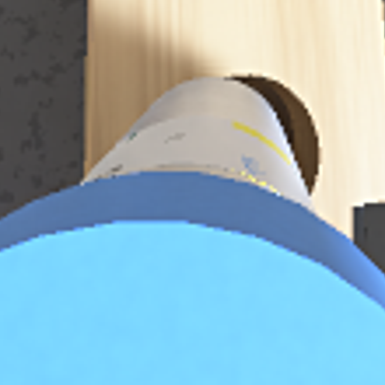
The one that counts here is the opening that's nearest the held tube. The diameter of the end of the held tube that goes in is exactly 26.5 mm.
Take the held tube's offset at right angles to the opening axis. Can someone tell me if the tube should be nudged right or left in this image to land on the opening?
It should be nudged right.

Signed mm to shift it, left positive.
-5.9 mm

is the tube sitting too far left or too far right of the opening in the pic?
too far left

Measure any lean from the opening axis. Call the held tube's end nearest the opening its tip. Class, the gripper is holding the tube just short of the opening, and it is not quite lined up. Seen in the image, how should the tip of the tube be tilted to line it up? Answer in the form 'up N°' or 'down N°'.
down 4°

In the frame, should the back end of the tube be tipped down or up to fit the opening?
up
